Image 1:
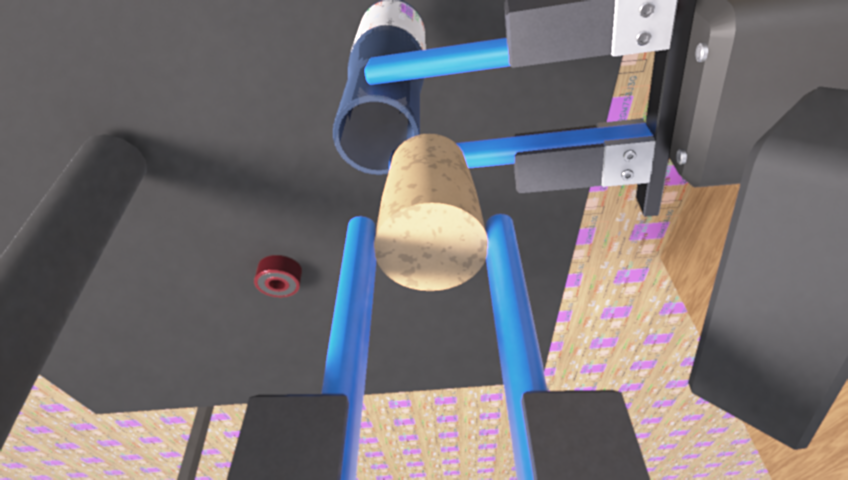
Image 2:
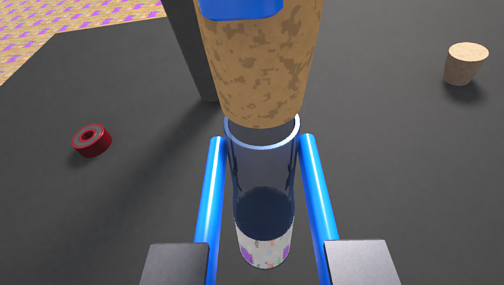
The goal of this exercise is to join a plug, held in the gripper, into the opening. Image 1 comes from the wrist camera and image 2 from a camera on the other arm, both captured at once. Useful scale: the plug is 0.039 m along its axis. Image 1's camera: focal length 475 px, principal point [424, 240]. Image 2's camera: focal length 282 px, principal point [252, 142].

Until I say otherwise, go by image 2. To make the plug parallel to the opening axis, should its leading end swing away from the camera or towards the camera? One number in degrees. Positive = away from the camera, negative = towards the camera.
-0.1
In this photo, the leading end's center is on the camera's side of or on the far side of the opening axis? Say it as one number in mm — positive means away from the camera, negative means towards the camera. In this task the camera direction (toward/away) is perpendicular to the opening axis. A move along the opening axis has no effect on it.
-18
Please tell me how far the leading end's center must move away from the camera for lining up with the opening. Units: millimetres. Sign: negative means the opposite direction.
18
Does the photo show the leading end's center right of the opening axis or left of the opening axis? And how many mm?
0 mm
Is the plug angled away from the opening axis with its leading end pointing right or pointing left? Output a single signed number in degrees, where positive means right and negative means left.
0.0
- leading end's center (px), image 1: [428, 167]
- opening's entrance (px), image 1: [376, 137]
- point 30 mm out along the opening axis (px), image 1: [369, 183]
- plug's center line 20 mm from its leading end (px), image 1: [429, 205]
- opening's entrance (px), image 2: [261, 120]
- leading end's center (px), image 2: [261, 99]
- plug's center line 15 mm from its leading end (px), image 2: [259, 51]
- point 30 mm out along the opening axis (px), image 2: [259, 51]
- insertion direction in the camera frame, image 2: [0.04, 0.67, 0.74]
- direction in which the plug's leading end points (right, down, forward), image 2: [0.04, 0.67, 0.74]
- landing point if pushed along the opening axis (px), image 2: [262, 157]
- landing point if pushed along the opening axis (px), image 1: [428, 129]
